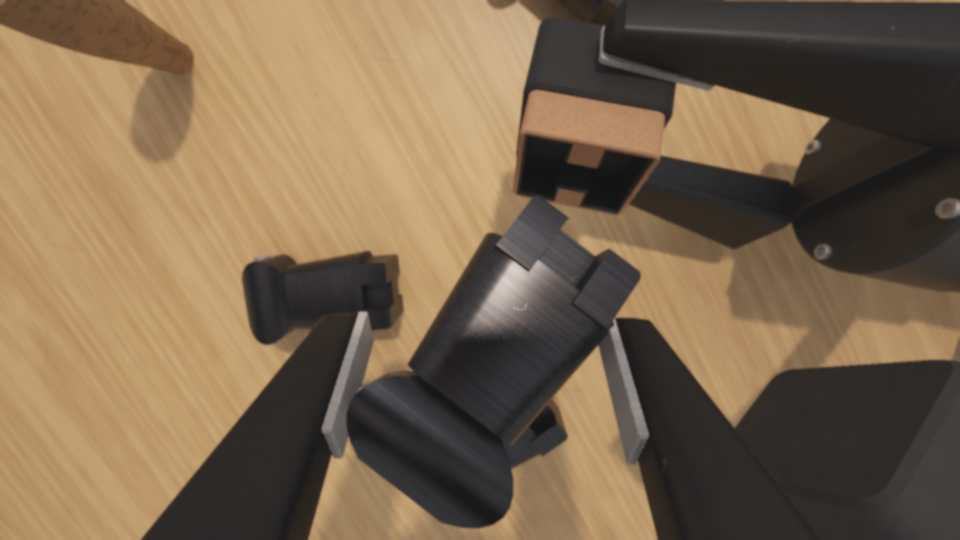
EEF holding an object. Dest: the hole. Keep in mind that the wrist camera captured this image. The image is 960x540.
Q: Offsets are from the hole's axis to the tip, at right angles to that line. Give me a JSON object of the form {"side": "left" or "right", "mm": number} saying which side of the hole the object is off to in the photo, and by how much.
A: {"side": "right", "mm": 1.4}

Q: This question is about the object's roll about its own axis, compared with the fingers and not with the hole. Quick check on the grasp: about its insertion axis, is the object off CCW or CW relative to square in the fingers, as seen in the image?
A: CW

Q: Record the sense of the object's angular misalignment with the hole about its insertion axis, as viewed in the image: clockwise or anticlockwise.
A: clockwise

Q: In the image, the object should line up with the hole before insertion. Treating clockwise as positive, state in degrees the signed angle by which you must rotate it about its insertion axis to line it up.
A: -9.5°

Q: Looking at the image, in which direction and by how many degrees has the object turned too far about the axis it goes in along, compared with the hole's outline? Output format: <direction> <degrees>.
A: clockwise 9.5

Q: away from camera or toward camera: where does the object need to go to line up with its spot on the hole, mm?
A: away from camera, 8.0 mm

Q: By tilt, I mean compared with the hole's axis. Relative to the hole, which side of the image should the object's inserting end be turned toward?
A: Left

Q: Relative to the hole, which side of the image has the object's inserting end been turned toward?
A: Right

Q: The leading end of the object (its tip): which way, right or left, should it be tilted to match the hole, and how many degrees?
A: Left, 23.7°
